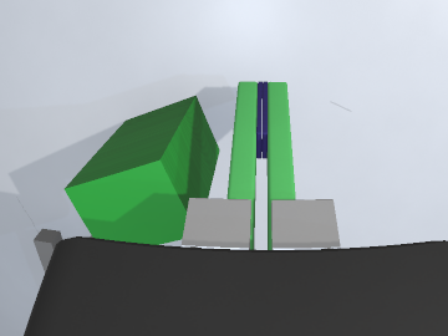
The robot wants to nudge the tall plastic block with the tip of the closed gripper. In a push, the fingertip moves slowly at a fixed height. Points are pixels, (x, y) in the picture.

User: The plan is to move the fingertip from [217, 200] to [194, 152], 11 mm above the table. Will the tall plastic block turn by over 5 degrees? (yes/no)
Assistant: yes
